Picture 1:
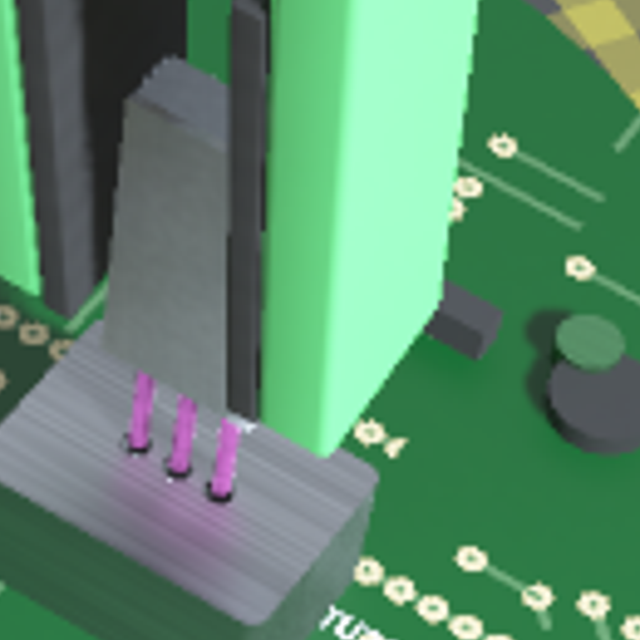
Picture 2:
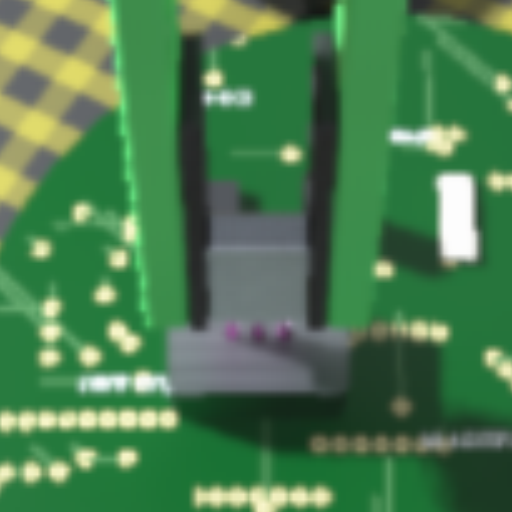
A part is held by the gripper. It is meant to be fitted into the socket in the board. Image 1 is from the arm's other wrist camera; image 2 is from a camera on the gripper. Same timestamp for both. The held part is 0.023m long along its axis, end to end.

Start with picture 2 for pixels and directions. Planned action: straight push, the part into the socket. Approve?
Yes. It's lined up and straight, so guide it straight in.
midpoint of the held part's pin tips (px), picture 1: [179, 463]
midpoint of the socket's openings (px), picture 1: [177, 467]
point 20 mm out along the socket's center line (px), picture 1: [218, 177]
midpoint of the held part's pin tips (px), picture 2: [258, 334]
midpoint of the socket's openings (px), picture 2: [258, 333]
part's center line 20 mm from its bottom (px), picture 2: [257, 248]
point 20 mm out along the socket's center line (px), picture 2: [258, 247]
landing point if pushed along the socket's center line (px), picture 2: [258, 334]
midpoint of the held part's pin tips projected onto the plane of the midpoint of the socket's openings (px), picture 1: [179, 465]
